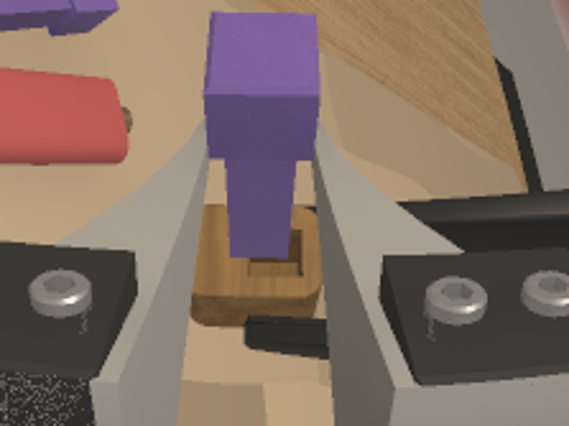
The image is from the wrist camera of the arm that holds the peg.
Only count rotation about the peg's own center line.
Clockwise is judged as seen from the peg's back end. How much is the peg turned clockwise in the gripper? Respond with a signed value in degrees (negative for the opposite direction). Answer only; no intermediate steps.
0
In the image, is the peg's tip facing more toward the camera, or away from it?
away
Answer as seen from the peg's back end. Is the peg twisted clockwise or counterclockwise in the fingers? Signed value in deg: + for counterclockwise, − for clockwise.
0
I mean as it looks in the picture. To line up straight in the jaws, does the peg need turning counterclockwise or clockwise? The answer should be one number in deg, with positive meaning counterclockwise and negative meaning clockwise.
0
